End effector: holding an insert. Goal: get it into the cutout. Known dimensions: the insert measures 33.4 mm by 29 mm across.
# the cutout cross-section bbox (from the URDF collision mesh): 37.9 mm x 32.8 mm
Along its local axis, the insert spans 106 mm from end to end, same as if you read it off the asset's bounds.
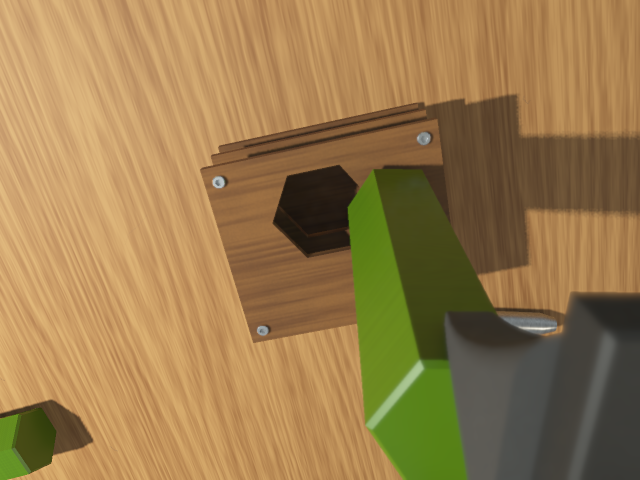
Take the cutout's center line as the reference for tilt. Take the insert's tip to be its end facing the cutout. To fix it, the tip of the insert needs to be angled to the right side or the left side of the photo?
It needs to be angled to the left side.

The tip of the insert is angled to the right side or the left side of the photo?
It is angled to the right side.

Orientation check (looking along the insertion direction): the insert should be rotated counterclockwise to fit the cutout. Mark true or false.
True

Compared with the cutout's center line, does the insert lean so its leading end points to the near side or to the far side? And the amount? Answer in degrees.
Near side, 2.2°

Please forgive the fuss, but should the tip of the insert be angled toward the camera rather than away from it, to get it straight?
No

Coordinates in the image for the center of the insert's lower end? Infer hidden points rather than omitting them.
(394, 207)

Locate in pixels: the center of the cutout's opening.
(322, 212)

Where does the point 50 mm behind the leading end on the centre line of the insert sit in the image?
(414, 275)

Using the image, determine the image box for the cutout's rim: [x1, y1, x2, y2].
[274, 165, 371, 256]

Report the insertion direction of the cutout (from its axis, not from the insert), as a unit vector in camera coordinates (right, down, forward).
[0.00, -0.38, 0.93]

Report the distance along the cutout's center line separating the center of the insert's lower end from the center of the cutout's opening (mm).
3 mm

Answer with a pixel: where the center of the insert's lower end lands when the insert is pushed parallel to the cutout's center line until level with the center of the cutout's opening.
(393, 204)
